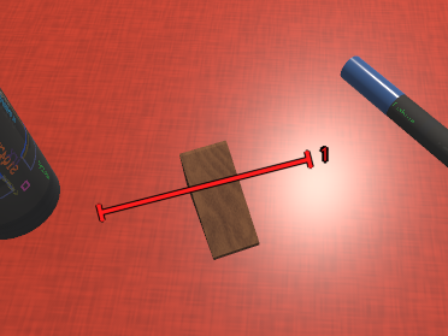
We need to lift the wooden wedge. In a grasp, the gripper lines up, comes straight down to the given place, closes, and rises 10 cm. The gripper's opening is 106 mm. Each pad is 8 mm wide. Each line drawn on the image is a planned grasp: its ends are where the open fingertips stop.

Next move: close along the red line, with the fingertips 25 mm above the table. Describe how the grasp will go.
The fingers miss it, and close on air.
